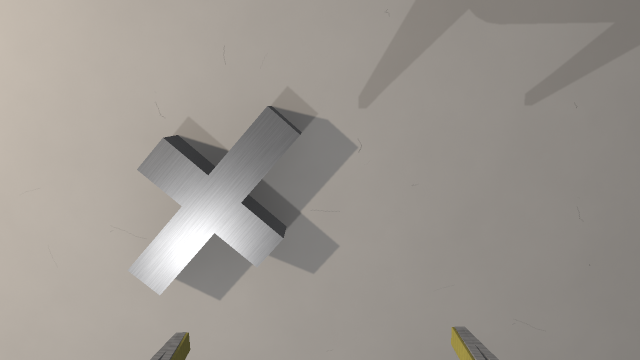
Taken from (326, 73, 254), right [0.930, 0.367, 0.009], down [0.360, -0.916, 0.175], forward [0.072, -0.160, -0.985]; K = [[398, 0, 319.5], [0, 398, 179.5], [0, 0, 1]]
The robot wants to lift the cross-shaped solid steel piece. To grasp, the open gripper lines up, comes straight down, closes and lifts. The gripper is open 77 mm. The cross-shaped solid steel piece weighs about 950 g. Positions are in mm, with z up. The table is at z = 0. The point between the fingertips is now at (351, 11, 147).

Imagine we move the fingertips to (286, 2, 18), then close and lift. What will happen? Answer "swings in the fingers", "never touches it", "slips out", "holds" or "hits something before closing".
holds

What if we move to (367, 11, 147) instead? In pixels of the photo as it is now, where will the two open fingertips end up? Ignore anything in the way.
(241, 358) and (499, 353)
